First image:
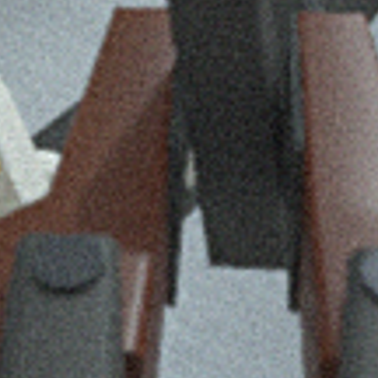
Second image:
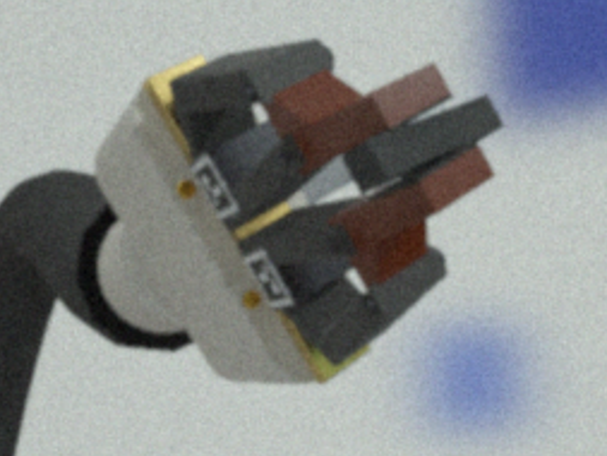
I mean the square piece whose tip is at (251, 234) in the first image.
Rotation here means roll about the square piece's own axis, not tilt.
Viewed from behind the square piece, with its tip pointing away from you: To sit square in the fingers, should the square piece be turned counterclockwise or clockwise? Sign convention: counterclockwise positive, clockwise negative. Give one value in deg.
5

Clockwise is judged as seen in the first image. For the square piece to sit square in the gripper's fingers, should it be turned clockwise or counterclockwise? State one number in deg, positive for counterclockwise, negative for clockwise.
5
